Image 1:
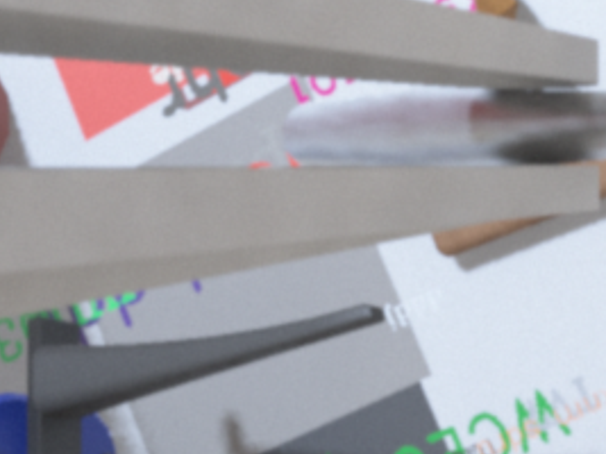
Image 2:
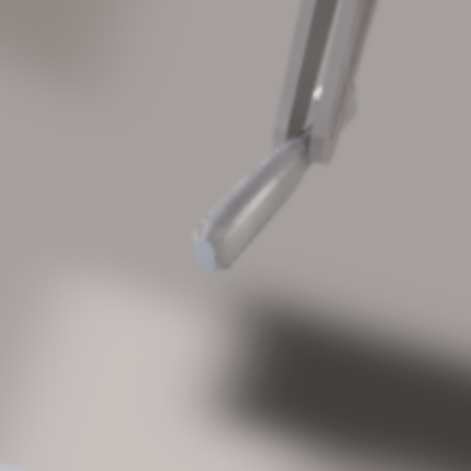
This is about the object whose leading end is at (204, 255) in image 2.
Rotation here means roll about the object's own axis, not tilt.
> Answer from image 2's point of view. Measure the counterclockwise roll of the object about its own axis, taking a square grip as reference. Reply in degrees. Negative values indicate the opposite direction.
+7.2

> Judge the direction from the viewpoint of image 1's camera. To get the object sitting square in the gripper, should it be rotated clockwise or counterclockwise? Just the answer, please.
Counterclockwise

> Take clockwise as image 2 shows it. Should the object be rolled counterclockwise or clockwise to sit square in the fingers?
Clockwise

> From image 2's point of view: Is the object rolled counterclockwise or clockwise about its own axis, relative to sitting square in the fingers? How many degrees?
Counterclockwise, 7.2°
